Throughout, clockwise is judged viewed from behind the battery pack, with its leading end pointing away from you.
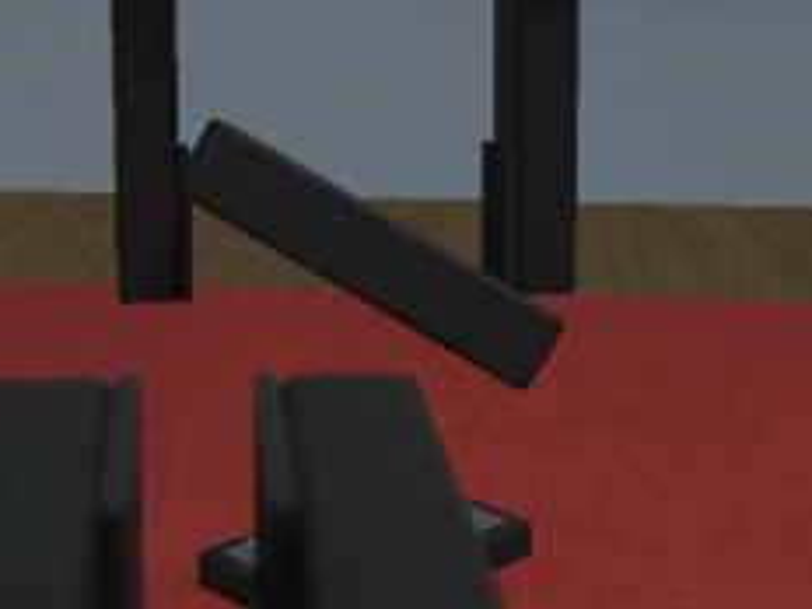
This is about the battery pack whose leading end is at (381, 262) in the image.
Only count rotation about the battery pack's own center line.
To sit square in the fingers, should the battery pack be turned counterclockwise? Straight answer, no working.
No
